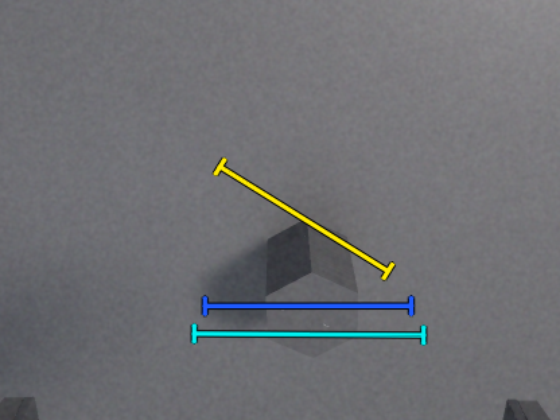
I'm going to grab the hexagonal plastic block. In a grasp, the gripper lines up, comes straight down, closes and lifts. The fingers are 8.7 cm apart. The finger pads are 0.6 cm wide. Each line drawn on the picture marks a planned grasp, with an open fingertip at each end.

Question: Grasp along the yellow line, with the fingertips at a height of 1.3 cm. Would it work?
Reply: No
